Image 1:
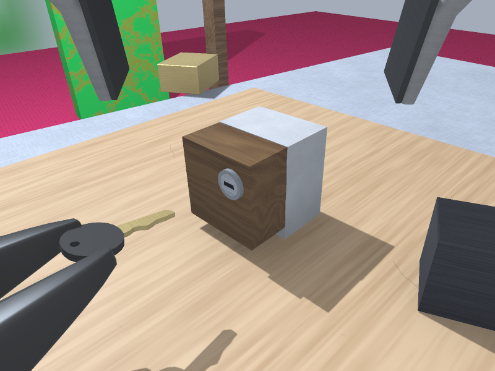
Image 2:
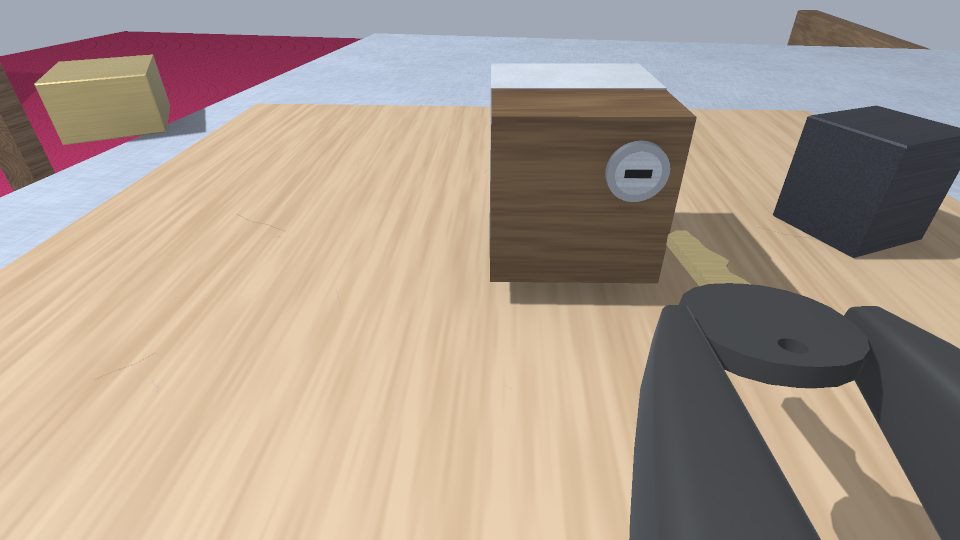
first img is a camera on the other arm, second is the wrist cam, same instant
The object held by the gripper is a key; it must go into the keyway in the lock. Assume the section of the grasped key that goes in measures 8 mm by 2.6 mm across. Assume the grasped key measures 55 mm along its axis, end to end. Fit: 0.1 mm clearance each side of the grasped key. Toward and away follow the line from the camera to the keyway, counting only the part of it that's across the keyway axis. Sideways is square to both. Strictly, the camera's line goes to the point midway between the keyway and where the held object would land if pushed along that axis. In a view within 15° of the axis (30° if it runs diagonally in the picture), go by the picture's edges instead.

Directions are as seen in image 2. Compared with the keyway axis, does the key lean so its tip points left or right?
left

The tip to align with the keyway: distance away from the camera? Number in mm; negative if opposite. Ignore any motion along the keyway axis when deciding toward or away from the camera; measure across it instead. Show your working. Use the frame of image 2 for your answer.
Image 2: tip at (680,235), keyway at (638,173)
Image 1: tip at (173,213), keyway at (228,185)
Let g be the gap along the axis, d the offset away from image 2's camera, and s the offset to the right in image 2
s ≈ 0.9 mm
In image 2 it looks 17.7 mm out along the axis: 0.46 g + 0.89 d - 0.01 s = 17.7
In image 1 it looks 31.7 mm out along the axis: 0.83 g + 0.02 d - 0.56 s = 31.7
Solving: g = 38.8 mm, d = -0.2 mm
=> 0.2

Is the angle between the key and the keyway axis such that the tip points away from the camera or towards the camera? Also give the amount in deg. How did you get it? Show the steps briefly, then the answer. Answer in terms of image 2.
If it were straight, the key would be seen about 35° from end-on
It's seen about 28° from end-on
Its rear end leans 35 - 28 = 7° towards the camera, so its tip points away from the camera
=> away, 7 degrees
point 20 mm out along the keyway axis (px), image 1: (202,199)
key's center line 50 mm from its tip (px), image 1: (75,247)
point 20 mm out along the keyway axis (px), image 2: (656,203)
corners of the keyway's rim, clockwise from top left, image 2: (625,169), (652,169), (651,178), (623,178)
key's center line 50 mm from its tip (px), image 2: (788,354)
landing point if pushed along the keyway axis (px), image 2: (640,171)
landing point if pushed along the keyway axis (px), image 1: (229,184)
